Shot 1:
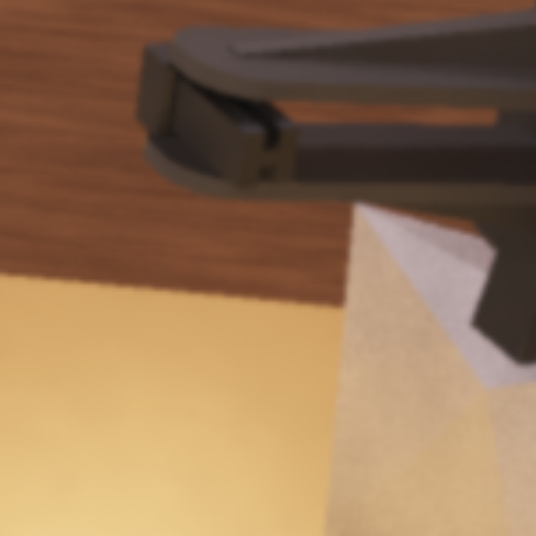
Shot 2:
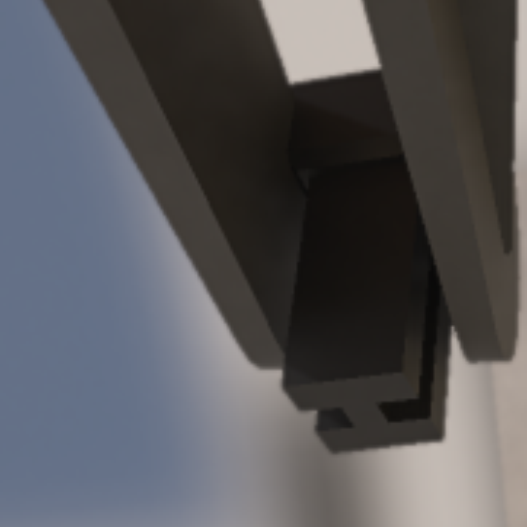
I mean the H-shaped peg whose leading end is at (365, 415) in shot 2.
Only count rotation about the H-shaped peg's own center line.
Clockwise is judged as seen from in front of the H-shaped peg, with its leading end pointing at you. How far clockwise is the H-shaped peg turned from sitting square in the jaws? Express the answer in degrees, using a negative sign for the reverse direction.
-8.7

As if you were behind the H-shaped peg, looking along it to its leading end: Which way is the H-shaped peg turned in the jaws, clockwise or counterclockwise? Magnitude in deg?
clockwise, 8.7°

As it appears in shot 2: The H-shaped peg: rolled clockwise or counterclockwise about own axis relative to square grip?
counterclockwise

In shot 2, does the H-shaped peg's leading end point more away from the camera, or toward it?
toward
